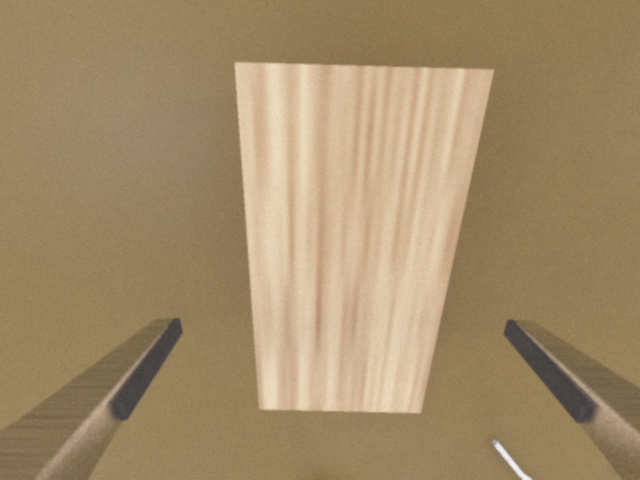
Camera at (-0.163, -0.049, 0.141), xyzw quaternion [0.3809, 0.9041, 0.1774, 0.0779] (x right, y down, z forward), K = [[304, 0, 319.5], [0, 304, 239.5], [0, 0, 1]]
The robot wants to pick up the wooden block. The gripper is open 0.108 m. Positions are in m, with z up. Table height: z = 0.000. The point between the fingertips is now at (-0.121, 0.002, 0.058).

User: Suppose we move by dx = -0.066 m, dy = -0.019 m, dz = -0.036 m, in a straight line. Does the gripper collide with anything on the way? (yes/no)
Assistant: yes

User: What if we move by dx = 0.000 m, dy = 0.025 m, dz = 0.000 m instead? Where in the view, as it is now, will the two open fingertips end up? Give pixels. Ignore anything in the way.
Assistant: (240, 364) and (543, 366)

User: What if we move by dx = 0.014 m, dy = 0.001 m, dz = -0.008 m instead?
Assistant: (170, 335) and (461, 337)

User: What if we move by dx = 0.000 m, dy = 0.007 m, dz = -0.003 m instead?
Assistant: (202, 331) and (511, 333)

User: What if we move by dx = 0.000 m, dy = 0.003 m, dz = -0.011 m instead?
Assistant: (202, 309) and (493, 310)
